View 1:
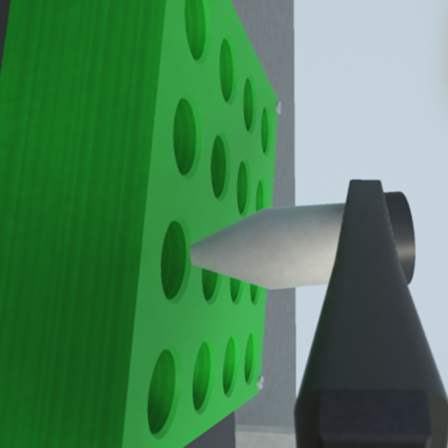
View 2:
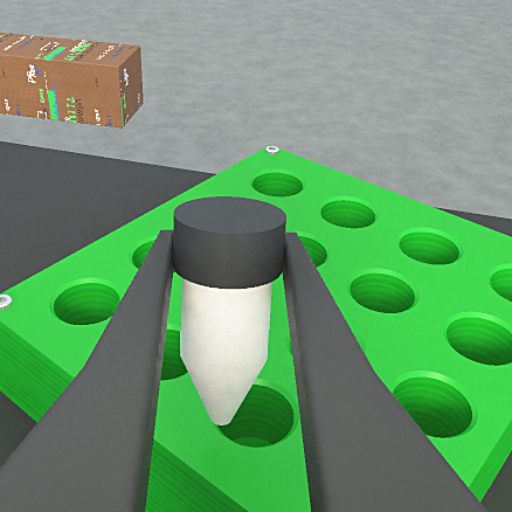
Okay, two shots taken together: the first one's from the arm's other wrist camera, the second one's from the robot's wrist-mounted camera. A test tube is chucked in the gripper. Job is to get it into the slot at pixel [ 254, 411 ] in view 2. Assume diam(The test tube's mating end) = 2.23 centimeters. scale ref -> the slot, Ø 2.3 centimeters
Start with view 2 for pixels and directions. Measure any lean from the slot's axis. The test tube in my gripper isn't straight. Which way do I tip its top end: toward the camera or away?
Toward the camera.

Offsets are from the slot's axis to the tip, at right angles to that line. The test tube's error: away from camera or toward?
Toward the camera.

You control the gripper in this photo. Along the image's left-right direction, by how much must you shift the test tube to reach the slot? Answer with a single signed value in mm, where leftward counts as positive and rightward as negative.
-9.2 mm

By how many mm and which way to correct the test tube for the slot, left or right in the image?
9.2 mm right
